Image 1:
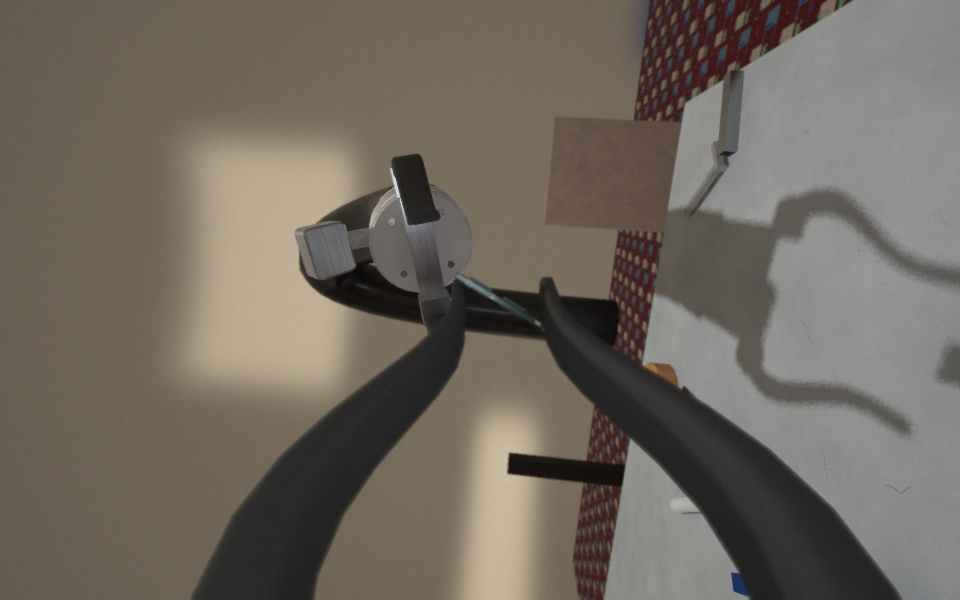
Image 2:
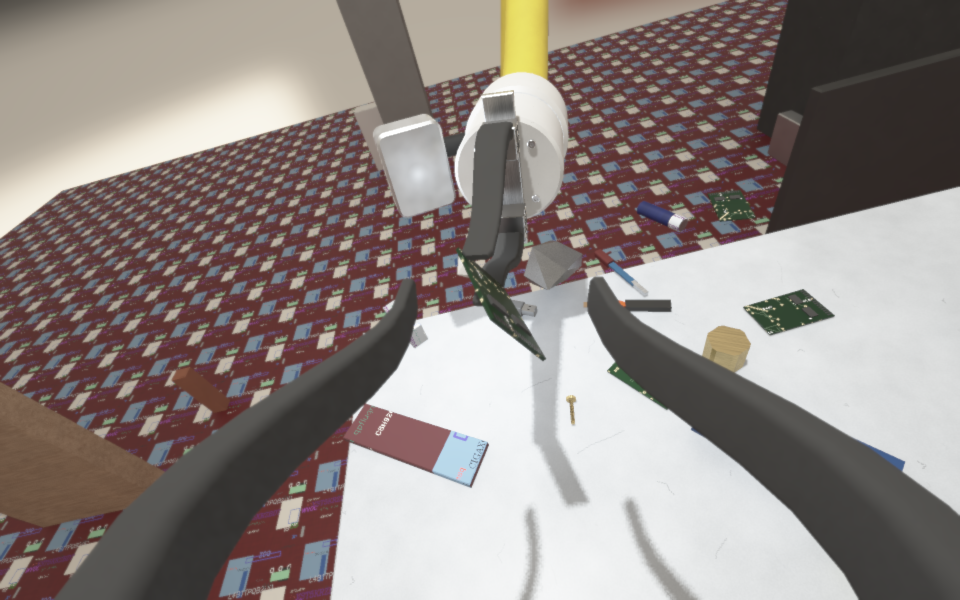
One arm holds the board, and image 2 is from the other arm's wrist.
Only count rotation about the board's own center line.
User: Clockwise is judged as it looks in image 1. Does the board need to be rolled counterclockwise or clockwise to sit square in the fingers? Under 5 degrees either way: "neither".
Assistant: counterclockwise
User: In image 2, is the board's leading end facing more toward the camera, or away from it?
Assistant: toward
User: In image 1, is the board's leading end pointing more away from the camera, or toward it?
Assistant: away
